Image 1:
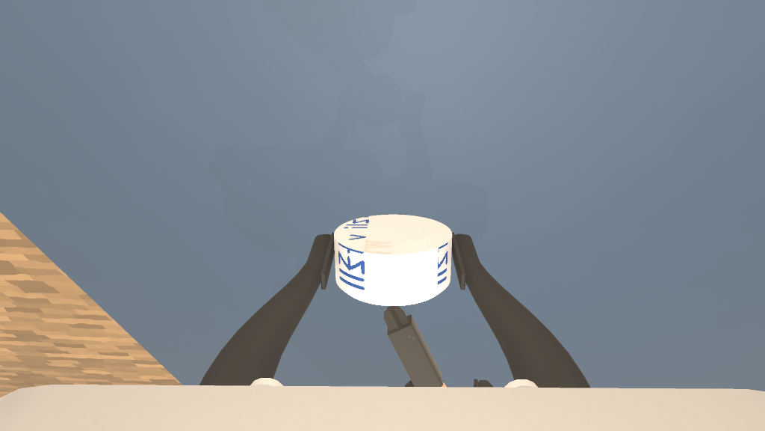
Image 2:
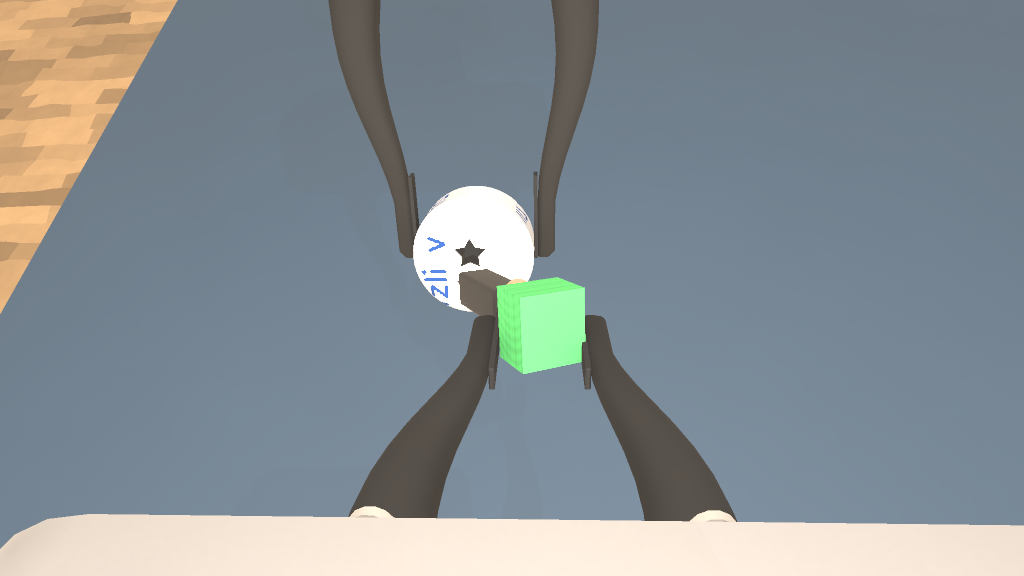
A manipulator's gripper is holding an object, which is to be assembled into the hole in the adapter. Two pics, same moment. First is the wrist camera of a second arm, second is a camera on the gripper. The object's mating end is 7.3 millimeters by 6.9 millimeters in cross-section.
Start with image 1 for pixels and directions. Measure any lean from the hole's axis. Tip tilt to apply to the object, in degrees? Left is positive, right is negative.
-26°
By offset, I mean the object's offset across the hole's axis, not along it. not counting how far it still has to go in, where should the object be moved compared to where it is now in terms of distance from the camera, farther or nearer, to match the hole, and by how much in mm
nearer, 5 mm
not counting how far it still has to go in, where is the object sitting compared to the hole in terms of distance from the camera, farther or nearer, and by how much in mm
farther, 5 mm
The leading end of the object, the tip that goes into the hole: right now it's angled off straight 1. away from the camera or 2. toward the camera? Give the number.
1
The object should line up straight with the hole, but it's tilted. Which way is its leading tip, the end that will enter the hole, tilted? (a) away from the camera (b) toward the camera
a
